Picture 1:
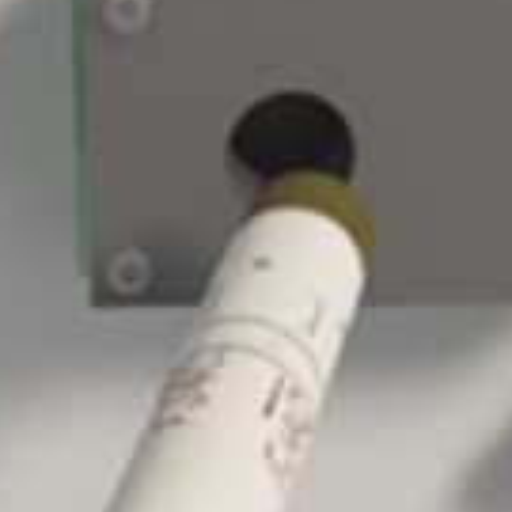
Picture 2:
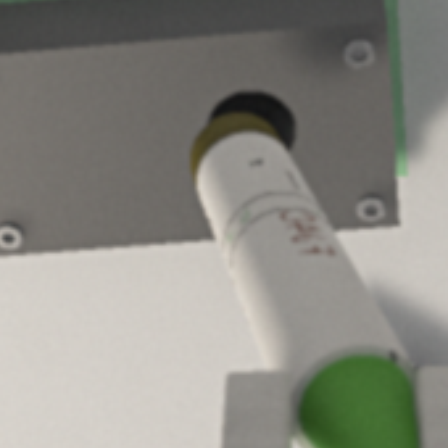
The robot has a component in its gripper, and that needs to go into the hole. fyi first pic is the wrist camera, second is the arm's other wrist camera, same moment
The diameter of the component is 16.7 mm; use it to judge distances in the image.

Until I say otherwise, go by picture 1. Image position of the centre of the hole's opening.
(290, 157)
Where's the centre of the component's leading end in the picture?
(310, 231)
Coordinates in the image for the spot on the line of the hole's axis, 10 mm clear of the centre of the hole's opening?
(293, 178)
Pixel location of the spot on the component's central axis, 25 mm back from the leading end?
(270, 327)
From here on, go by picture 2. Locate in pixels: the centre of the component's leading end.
(235, 156)
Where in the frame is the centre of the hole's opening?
(251, 130)
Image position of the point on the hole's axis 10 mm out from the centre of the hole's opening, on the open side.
(250, 157)
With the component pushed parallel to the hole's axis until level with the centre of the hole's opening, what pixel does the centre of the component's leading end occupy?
(238, 108)
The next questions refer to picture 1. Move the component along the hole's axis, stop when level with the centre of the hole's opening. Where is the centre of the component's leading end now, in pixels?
(304, 193)
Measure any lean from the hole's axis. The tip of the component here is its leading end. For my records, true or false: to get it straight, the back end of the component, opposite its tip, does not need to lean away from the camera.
True
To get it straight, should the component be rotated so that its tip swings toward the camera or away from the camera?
Away from the camera
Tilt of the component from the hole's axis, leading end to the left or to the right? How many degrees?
right, 14°
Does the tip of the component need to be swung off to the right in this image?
No.
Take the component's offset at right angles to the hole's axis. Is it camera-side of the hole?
No.
